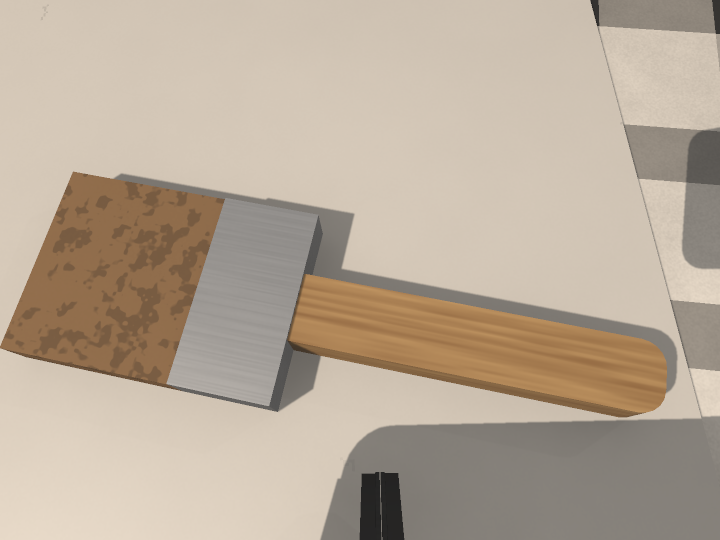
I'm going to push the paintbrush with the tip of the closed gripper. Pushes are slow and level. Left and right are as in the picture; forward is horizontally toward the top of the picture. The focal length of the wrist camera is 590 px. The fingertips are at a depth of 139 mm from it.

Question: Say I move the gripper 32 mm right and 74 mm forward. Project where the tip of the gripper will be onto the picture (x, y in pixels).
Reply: [493, 212]

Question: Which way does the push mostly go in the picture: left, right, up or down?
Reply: up

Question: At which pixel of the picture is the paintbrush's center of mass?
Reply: [276, 307]

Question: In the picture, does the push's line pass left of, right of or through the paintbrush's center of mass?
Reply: Right of it

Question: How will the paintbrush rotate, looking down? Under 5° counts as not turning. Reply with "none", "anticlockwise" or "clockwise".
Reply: anticlockwise
